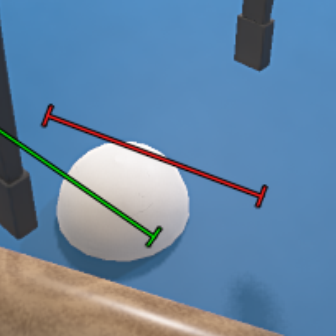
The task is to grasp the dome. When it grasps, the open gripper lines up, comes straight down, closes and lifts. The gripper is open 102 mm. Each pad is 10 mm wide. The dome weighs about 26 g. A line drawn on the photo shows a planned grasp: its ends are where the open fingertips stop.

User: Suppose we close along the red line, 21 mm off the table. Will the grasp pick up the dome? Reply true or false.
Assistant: false
